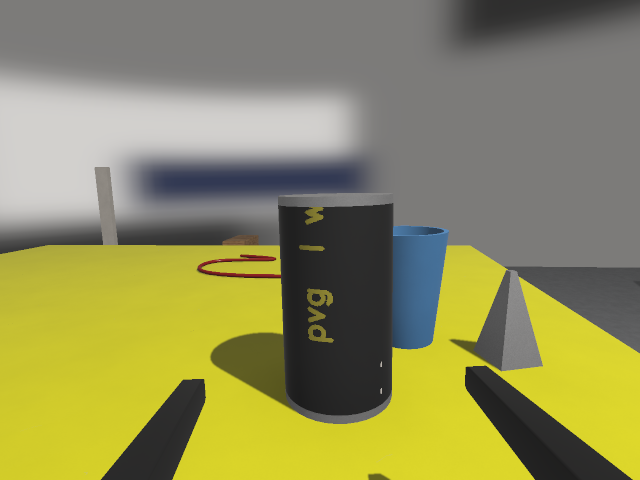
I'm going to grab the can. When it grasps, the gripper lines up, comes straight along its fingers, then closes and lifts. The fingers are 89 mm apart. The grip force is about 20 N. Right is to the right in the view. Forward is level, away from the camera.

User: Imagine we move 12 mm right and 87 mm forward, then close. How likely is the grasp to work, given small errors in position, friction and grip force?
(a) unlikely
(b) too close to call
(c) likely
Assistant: c

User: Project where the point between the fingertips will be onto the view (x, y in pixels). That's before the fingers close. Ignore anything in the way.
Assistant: (351, 301)
